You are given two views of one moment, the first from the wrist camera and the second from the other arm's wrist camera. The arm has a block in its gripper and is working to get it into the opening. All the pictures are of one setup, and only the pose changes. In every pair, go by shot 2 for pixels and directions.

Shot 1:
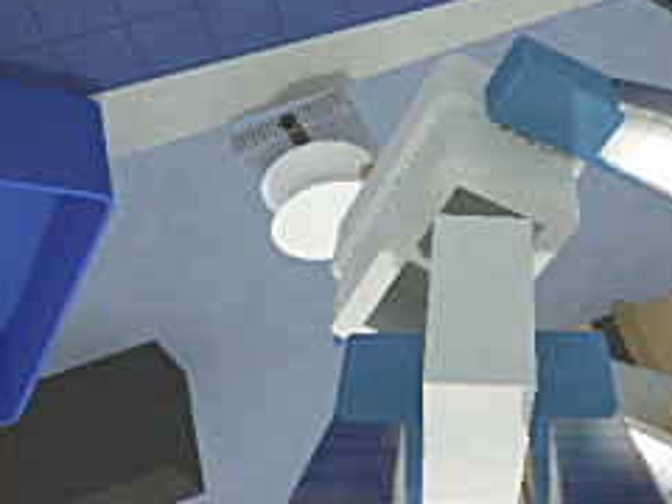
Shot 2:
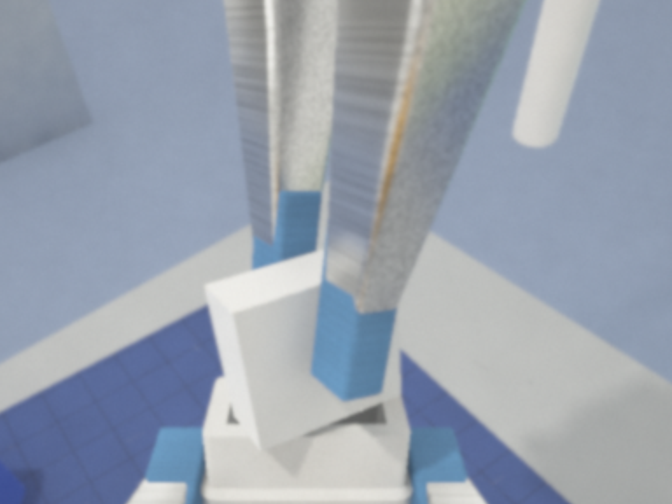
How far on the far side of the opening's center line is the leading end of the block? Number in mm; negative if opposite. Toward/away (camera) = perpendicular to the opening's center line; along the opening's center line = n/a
-3.4
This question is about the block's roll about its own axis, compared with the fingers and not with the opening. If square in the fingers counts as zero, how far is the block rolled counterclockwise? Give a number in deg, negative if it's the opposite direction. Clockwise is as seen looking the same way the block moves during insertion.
-2.7
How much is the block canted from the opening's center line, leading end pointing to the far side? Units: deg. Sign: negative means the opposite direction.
2.9

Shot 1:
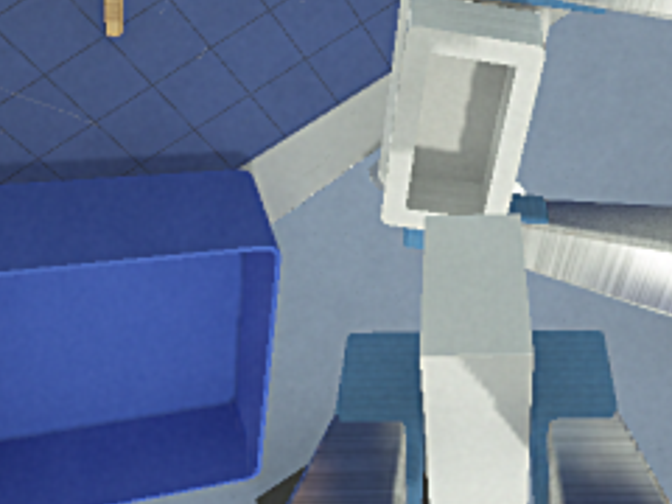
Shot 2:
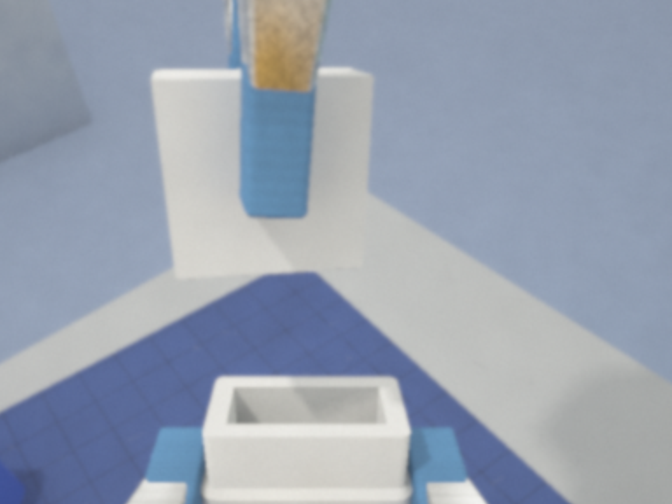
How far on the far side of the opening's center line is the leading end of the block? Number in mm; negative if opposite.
-3.4
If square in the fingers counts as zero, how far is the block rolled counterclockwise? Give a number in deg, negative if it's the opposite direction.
0.0
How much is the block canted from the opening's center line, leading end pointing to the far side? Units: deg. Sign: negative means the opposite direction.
1.4
